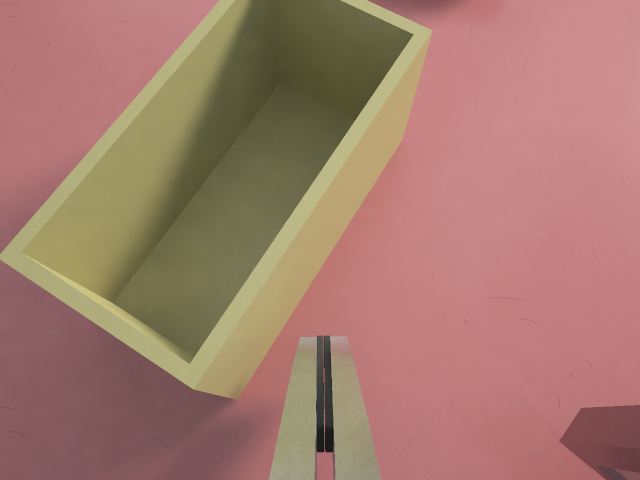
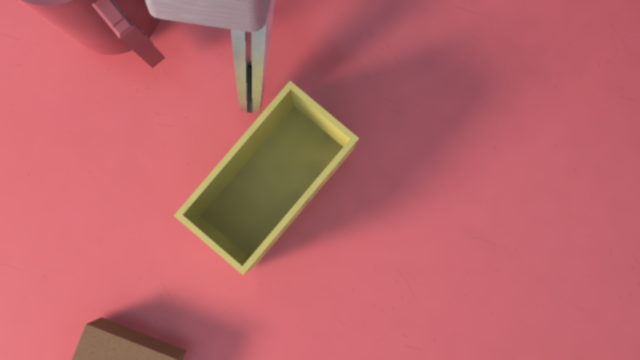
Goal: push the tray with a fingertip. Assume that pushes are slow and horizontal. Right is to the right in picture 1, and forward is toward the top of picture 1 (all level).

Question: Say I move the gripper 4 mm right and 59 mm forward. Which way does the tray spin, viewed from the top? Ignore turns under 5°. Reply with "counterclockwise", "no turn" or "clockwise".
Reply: counterclockwise

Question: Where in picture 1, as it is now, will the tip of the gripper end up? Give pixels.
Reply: (335, 175)

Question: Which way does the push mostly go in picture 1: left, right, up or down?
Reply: up

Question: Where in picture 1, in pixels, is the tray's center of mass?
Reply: (251, 190)

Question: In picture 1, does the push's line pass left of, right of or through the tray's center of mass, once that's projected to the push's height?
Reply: Right of it
